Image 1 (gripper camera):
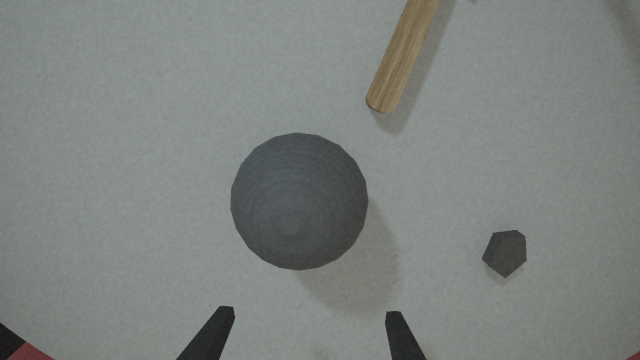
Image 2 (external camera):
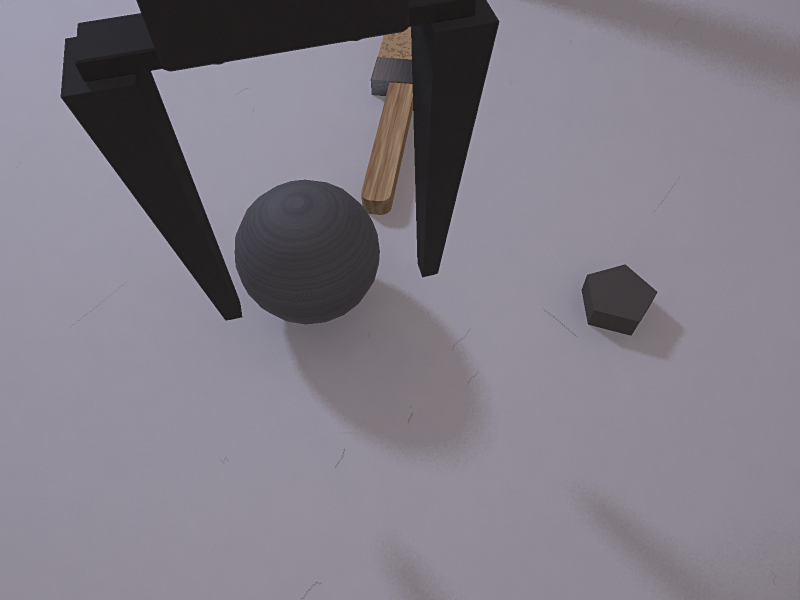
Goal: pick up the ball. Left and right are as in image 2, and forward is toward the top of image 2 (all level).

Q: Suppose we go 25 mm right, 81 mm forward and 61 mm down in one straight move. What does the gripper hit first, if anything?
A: The ball
